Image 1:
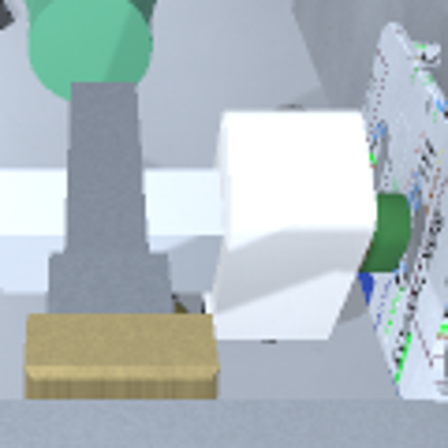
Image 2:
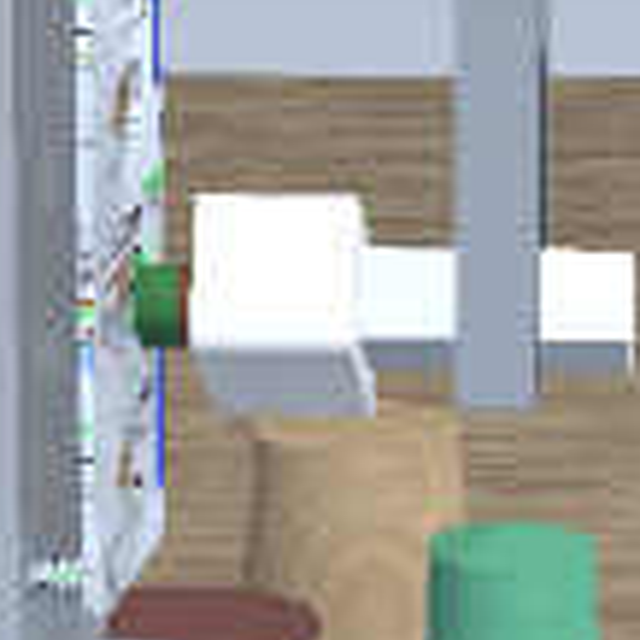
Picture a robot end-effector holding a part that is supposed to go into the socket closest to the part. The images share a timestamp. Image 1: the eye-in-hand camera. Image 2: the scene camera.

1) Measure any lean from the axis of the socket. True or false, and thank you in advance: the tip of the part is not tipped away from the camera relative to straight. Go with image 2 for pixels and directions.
True
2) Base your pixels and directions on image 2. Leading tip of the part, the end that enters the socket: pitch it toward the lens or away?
Away
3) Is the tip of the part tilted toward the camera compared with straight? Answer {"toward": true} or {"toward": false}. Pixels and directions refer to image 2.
{"toward": true}
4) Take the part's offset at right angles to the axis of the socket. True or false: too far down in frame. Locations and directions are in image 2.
True
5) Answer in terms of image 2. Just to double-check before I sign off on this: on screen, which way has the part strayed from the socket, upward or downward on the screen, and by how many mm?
Downward, 2.5 mm
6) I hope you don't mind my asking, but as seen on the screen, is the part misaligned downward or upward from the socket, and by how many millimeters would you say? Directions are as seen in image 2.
Downward, 2.5 mm
